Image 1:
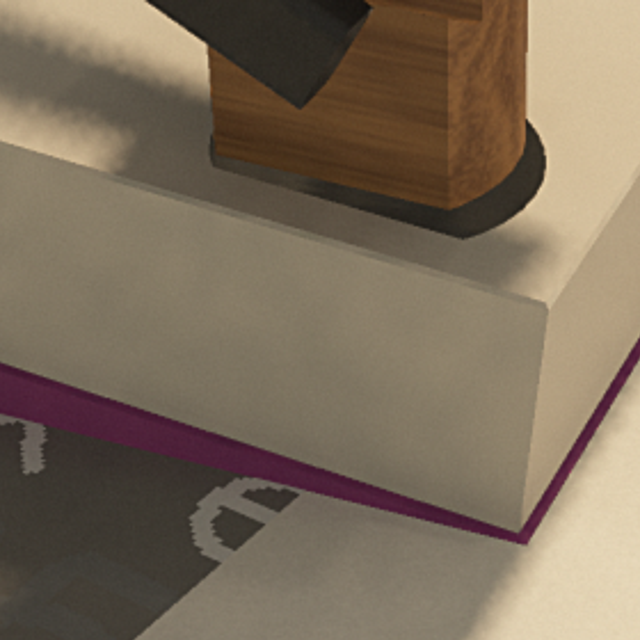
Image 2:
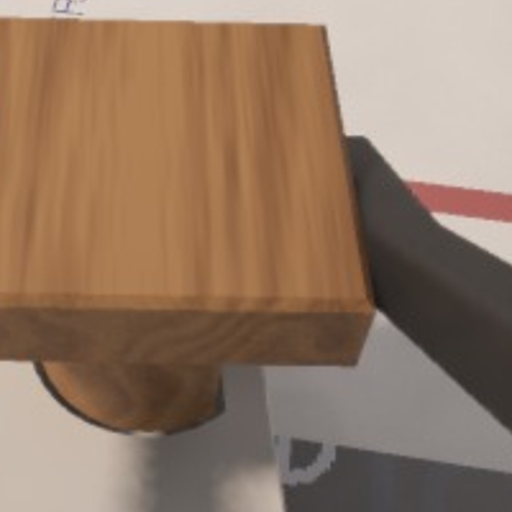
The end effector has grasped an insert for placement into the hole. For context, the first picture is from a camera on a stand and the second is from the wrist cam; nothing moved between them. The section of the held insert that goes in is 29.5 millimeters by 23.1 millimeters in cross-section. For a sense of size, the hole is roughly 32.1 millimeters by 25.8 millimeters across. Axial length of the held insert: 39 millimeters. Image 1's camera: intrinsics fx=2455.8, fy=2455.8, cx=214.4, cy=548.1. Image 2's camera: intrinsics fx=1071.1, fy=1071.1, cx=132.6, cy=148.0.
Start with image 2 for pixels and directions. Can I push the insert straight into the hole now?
No. Tilt the insert's tail end 5° away from the viewer, pivoting on its leading end. Roll it 2° anticlockwise, as seen from its tail end. Then push it straight in.
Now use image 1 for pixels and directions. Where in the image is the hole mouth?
x=377, y=151
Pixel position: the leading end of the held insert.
x=369, y=136
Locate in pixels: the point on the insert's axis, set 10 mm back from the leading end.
x=366, y=43
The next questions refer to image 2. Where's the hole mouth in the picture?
x=146, y=332
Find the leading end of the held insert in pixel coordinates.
x=146, y=331
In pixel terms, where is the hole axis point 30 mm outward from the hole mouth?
x=148, y=180
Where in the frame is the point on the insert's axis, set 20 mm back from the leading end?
x=153, y=244
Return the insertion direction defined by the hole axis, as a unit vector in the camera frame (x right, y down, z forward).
[0.00, 0.72, 0.70]
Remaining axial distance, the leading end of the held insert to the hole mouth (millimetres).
1.4 mm
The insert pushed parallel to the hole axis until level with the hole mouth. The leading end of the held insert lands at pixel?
x=146, y=337
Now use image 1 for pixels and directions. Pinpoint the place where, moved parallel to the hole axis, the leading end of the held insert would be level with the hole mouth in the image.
x=368, y=149
